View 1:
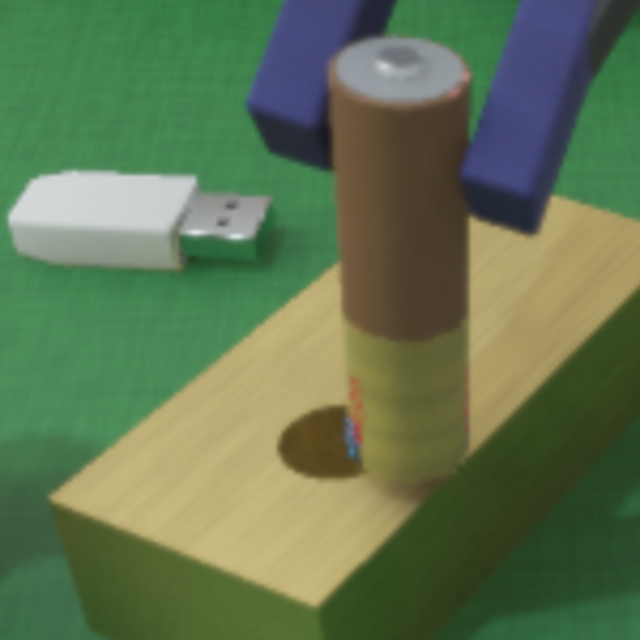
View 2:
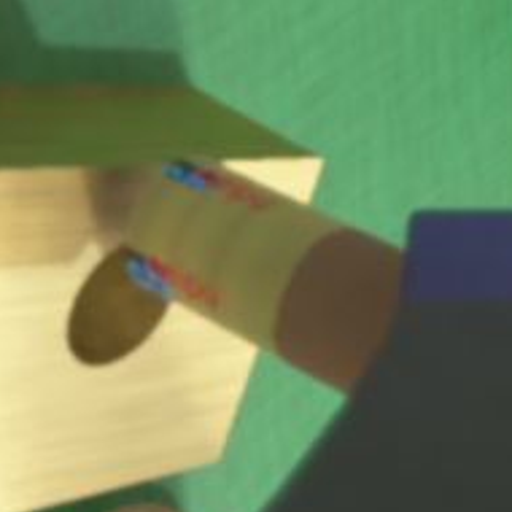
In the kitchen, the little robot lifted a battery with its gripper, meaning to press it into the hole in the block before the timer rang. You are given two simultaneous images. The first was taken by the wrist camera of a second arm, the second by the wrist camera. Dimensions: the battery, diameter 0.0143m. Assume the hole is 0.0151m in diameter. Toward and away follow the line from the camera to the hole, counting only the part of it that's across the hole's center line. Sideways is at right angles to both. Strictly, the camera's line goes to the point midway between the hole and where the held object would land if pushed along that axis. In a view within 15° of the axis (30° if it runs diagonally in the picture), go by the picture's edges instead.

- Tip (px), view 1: [409, 445]
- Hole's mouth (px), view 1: [339, 441]
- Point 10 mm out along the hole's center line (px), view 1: [328, 375]
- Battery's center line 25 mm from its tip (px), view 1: [405, 271]
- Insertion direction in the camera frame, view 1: [-0.01, 0.73, 0.68]
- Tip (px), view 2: [176, 221]
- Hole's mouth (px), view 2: [124, 301]
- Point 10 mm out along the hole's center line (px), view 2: [191, 346]
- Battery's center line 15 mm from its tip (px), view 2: [284, 276]
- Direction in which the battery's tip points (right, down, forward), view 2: [-0.79, -0.30, 0.54]
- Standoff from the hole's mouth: 3.4 mm
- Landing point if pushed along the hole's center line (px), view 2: [154, 207]
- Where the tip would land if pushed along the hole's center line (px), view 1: [412, 466]

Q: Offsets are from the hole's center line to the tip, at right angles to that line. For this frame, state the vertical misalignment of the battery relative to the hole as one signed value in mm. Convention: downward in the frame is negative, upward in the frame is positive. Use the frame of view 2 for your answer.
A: +9.5 mm

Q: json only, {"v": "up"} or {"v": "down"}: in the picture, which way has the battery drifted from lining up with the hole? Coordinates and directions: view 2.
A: {"v": "up"}

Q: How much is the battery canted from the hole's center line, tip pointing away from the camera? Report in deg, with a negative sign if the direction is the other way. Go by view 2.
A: 3

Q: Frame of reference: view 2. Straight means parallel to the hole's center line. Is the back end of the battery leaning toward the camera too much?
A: Yes

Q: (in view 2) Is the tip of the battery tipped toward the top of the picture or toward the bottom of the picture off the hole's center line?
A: Down

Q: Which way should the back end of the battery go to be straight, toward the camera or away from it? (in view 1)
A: Away from the camera, by 2°.
